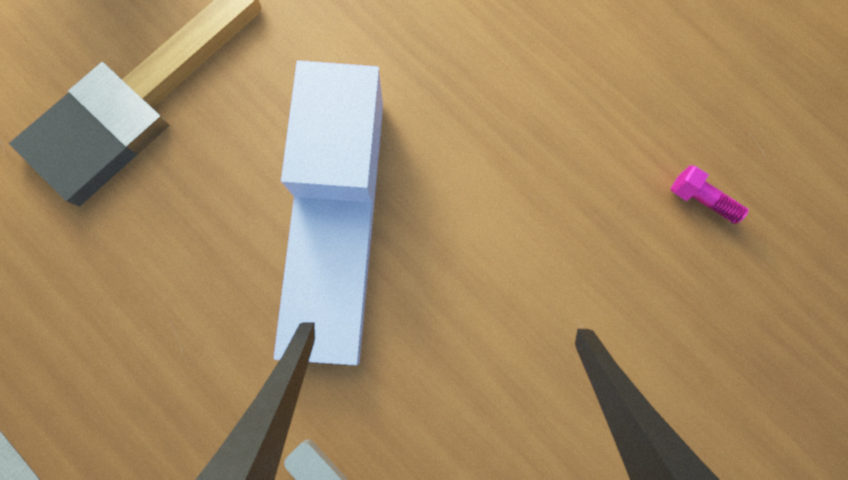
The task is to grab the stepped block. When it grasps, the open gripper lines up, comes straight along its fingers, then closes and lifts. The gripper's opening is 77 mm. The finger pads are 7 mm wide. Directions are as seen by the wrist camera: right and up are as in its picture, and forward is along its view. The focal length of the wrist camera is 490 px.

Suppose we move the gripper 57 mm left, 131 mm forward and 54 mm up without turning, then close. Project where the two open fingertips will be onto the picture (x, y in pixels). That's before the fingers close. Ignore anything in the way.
(265, 189) and (402, 193)

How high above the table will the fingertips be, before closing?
21 mm

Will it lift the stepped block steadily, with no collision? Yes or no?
Yes

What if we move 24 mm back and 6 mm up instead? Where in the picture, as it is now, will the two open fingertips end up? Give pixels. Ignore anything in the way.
(293, 321) and (605, 328)

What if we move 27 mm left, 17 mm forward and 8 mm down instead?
(245, 343) and (479, 349)

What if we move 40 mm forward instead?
(339, 310) and (542, 315)

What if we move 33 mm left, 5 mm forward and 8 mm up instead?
(211, 300) and (463, 307)
